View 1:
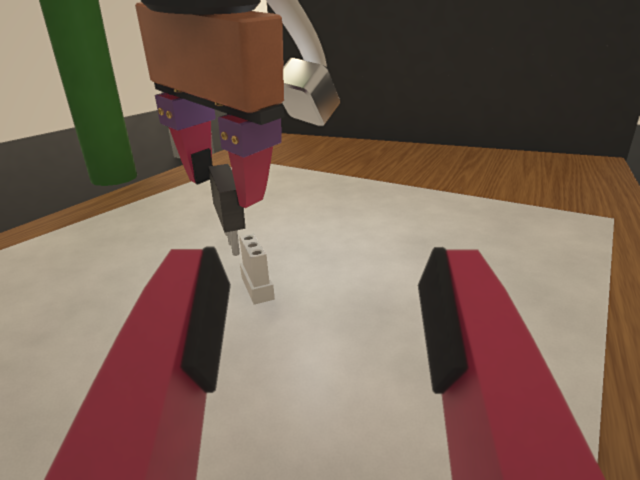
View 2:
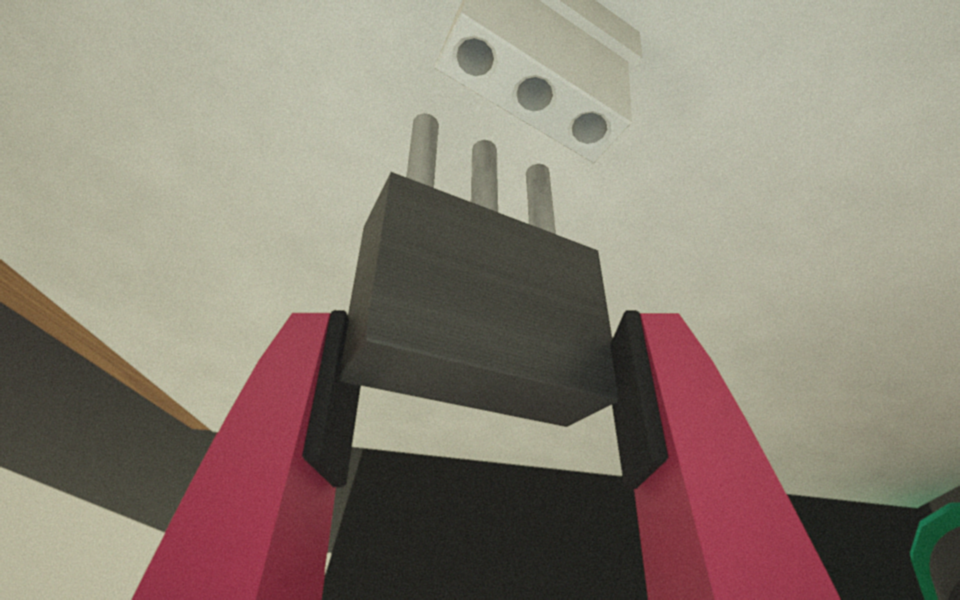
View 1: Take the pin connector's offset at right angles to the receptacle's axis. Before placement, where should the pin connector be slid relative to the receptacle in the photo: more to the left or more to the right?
It should be slid more to the right.
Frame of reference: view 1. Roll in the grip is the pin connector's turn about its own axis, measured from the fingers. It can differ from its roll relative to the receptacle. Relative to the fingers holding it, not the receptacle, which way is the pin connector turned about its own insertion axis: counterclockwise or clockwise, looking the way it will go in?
Clockwise
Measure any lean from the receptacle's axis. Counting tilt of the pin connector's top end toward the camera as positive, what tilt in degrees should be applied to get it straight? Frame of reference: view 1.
-9°
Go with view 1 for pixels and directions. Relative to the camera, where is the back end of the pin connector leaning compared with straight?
Toward the camera
